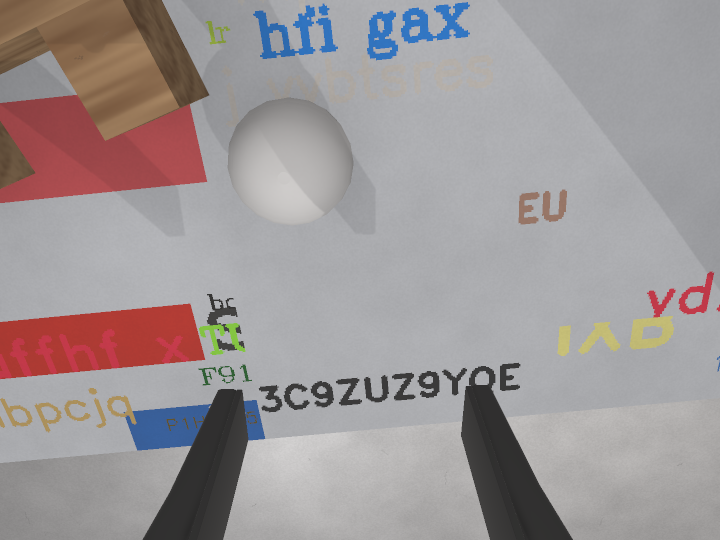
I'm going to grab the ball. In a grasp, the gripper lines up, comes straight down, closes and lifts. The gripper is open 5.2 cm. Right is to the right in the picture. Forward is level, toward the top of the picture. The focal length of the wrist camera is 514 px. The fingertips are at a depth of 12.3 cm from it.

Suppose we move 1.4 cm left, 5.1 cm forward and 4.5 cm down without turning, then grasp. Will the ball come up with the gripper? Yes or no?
Yes

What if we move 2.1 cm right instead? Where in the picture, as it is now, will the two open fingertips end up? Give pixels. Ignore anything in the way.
[332, 413] and [548, 409]
